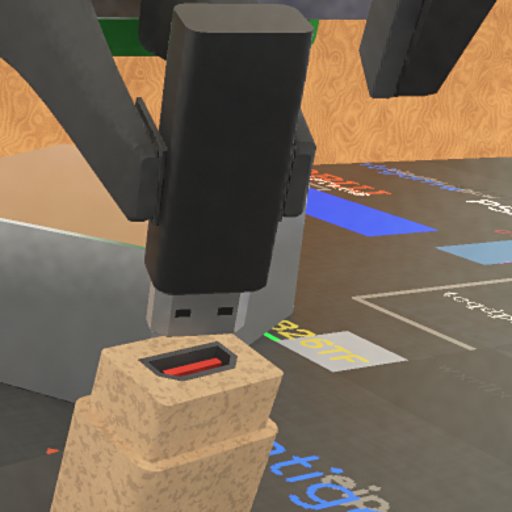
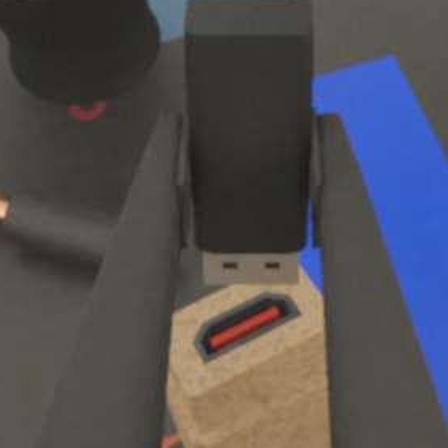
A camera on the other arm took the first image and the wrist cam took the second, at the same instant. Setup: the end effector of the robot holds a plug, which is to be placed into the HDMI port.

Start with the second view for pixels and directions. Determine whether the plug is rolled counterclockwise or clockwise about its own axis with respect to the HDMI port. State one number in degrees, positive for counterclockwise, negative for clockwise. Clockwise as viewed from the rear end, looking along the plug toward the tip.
-26.1
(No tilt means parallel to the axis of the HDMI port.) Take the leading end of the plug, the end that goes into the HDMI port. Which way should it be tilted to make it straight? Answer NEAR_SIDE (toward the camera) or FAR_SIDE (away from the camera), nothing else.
FAR_SIDE
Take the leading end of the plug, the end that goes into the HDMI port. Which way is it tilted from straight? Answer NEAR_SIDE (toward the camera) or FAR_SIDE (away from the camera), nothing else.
NEAR_SIDE
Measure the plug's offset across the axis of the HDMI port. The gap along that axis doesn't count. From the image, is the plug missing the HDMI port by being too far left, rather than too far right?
No
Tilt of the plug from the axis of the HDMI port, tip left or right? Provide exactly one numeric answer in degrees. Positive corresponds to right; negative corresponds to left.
-9.5
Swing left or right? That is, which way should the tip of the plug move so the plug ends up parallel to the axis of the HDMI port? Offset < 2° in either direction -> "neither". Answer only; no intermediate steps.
Right
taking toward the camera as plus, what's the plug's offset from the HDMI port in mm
-2.3 mm
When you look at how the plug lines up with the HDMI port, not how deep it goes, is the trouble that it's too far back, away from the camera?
Yes
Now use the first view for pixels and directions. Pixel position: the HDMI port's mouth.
(194, 362)
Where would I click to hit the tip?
(196, 327)
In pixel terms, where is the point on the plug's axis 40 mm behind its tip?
(236, 64)
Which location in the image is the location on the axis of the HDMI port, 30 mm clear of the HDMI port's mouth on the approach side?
(247, 179)
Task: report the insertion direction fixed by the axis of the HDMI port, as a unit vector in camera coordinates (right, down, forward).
[-0.20, 0.86, 0.47]
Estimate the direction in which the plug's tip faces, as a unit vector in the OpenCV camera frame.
[-0.07, 0.82, 0.57]
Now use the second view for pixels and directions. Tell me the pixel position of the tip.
(251, 275)
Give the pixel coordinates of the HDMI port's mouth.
(244, 323)
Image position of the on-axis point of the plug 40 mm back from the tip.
(249, 53)
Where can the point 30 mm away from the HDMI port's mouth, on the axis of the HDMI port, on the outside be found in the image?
(207, 188)
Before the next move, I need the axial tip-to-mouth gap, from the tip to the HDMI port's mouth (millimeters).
7.7 mm
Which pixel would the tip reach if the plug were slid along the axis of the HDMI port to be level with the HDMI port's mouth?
(259, 306)
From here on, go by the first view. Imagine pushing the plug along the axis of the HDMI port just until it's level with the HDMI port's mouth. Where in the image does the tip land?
(183, 371)
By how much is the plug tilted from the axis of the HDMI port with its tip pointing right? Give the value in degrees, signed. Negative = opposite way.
6.1
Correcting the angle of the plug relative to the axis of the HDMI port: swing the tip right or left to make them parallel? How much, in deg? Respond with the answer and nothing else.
Left, 6.1°
